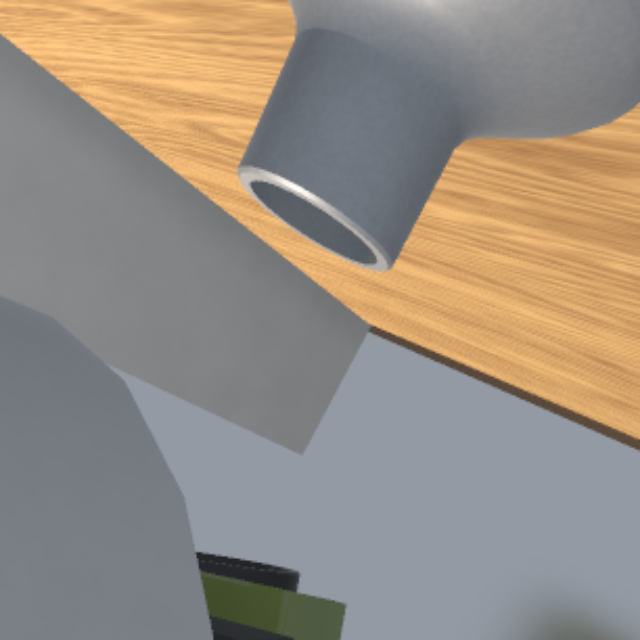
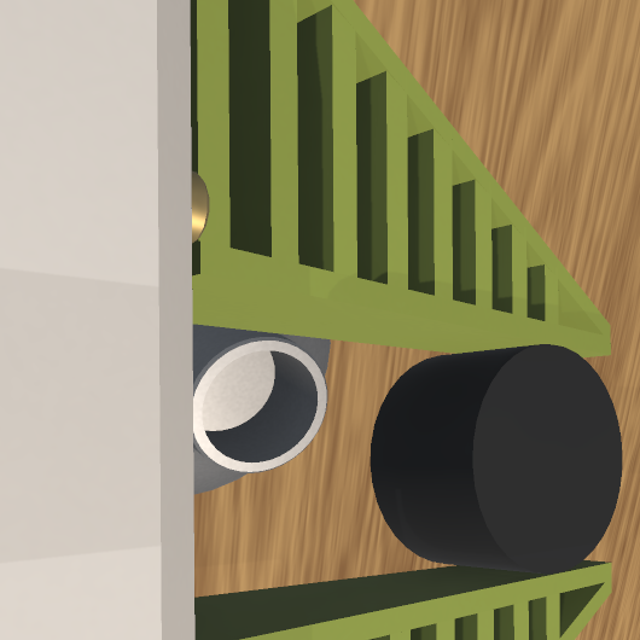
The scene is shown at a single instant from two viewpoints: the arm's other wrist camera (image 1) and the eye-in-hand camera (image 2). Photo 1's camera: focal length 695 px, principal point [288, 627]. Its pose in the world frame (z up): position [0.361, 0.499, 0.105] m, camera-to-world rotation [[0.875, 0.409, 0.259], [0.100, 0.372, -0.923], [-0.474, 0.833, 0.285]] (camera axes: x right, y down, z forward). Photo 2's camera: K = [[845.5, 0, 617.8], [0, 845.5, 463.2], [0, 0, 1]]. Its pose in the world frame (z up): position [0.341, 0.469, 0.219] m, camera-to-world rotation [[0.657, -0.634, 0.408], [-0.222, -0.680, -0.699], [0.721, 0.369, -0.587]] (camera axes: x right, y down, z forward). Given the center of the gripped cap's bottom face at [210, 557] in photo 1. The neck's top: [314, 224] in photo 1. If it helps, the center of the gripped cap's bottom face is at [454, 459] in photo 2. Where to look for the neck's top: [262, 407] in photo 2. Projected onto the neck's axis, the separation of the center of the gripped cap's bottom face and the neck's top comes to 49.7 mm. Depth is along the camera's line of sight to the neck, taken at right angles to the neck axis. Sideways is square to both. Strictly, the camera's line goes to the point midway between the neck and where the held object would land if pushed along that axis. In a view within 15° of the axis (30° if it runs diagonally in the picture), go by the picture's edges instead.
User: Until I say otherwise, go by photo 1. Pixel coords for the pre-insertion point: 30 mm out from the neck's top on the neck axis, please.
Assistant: [221, 416]
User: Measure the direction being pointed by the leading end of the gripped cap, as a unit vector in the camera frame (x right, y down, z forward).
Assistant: [0.16, -0.98, -0.13]
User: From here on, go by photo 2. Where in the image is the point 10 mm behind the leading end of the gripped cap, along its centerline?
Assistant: [506, 459]
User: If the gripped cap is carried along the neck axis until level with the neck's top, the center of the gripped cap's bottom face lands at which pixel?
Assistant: [281, 355]
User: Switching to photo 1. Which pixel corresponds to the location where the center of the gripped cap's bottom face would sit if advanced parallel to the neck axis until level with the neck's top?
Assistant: [368, 248]
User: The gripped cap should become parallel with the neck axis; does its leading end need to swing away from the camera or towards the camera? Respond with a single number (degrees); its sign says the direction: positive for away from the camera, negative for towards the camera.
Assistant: -13
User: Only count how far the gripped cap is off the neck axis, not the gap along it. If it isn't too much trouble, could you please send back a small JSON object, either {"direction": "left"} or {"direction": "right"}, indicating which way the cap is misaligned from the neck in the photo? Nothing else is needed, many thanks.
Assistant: {"direction": "right"}
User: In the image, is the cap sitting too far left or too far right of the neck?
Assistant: Right
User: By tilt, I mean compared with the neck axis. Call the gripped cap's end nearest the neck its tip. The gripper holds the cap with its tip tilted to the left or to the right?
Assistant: The tip is tilted to the left.
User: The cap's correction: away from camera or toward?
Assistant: Away from the camera.
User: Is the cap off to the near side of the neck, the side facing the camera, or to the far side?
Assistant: near
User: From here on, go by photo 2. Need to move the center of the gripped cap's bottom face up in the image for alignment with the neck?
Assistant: No
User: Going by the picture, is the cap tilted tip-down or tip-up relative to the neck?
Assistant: tip-down
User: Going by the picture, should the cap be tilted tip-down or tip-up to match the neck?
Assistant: tip-up
